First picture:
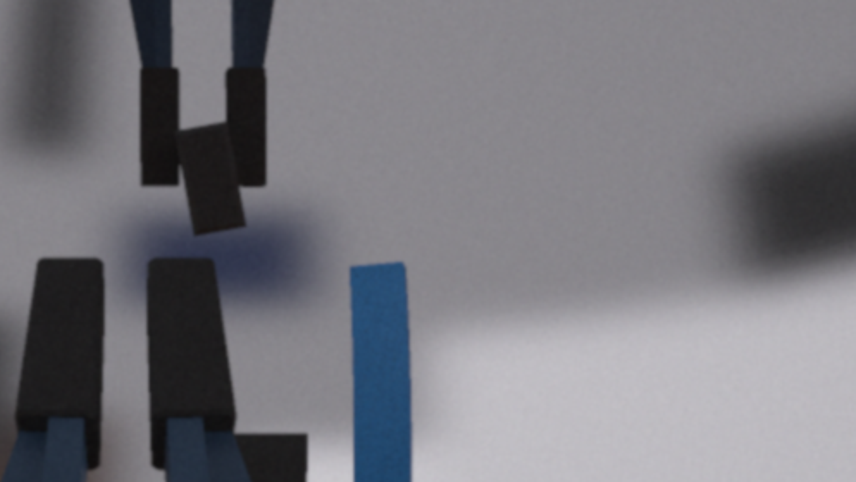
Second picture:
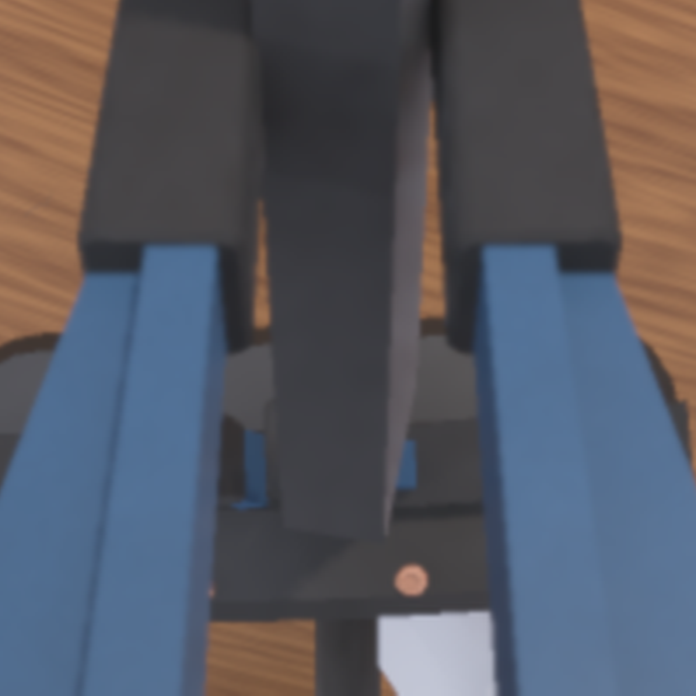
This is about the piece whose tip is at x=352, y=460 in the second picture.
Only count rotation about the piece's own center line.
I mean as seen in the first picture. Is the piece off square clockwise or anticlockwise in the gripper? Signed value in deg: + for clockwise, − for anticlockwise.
-11
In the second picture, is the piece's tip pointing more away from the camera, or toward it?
Away
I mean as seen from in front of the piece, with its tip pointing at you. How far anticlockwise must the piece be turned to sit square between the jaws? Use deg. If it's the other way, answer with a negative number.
-11
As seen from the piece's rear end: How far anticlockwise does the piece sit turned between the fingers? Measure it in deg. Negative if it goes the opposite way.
-11
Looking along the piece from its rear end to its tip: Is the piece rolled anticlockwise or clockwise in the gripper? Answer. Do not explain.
Clockwise
